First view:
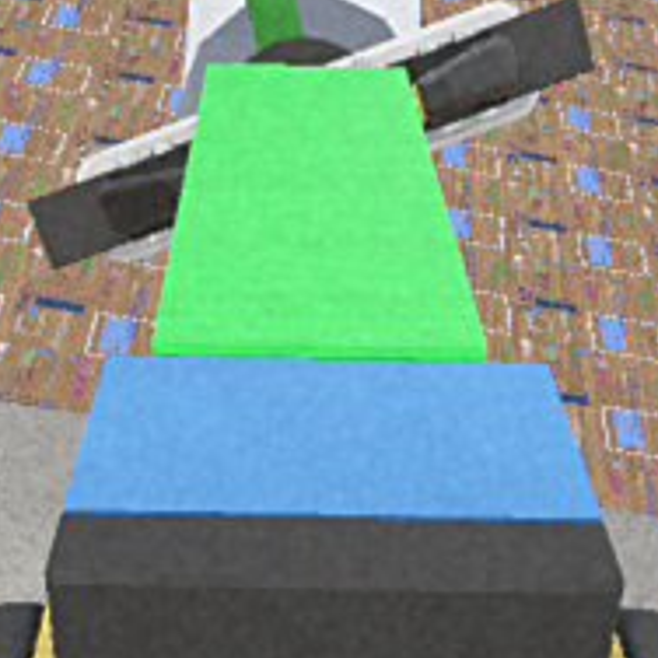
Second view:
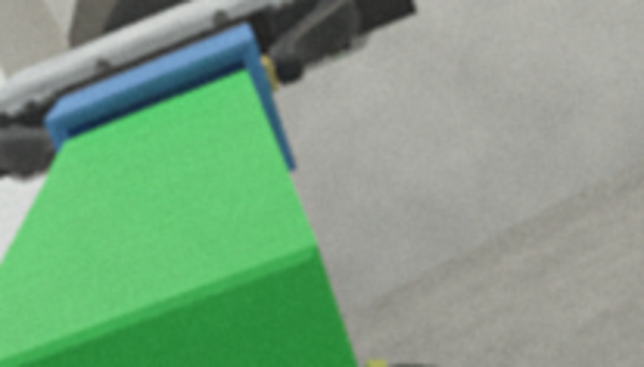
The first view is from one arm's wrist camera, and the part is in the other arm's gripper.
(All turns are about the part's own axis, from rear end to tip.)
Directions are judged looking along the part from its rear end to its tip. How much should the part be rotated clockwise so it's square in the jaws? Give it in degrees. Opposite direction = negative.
20

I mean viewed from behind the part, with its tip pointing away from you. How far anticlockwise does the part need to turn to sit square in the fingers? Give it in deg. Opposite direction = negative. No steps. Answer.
-20

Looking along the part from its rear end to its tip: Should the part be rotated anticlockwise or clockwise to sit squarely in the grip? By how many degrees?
Clockwise, 20°
